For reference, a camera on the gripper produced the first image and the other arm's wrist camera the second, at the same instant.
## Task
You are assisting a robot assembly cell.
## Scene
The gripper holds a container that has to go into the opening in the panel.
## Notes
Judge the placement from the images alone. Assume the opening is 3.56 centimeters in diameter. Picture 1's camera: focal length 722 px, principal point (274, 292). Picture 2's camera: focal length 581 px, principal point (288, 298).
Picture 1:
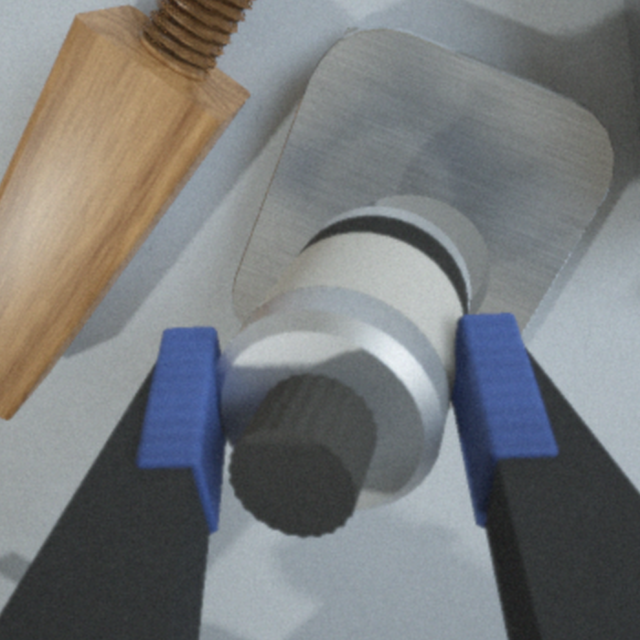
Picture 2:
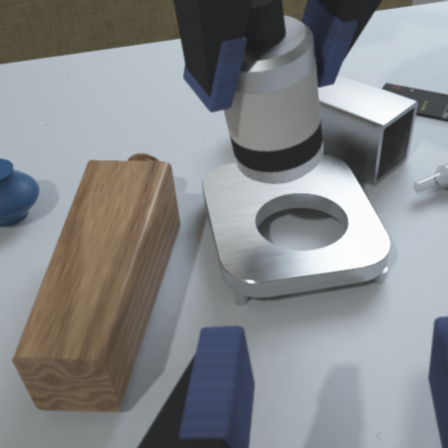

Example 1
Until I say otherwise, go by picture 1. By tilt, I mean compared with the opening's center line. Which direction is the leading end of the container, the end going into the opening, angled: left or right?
right
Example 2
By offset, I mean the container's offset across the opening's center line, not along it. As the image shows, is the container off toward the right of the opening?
No
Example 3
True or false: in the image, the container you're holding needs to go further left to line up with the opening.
False
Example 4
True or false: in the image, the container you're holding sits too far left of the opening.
True
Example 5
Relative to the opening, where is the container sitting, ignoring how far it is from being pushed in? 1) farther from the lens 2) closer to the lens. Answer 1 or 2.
2
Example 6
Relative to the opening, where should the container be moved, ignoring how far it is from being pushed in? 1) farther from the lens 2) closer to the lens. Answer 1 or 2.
1
